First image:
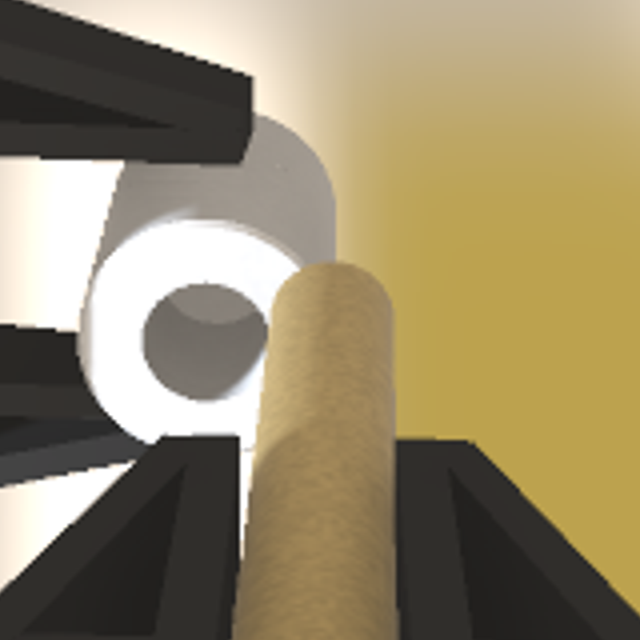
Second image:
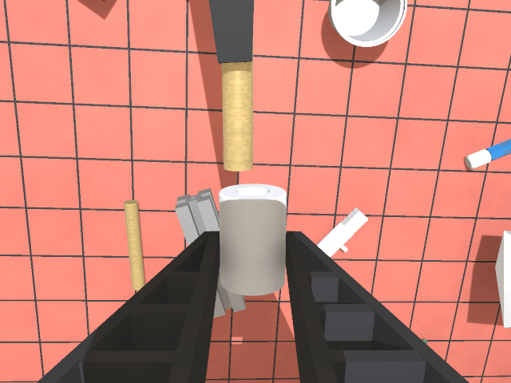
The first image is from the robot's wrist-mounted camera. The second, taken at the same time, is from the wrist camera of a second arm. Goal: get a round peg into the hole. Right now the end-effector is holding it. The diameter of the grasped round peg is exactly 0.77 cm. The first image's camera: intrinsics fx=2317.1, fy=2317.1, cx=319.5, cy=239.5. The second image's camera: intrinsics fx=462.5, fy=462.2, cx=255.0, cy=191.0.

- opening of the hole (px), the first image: (206, 343)
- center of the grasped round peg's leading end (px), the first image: (332, 319)
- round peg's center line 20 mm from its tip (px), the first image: (324, 460)
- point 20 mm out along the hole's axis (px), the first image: (186, 482)
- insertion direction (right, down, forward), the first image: [0.01, -0.35, 0.94]
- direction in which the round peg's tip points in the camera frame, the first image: [0.03, -0.35, 0.94]
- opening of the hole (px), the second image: (252, 191)
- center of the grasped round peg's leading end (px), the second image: (238, 168)
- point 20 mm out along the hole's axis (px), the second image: (252, 109)
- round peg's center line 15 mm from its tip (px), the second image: (237, 110)
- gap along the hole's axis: 4.2 mm
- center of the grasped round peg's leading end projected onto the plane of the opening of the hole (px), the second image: (238, 183)
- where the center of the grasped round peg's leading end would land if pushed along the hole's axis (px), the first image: (332, 293)
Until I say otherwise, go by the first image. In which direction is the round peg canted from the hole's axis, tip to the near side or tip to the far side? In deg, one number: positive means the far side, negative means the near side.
0
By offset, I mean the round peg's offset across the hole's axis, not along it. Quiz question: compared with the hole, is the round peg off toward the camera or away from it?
Toward it
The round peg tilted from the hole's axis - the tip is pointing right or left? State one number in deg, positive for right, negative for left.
1
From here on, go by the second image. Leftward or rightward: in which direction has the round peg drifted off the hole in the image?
Leftward
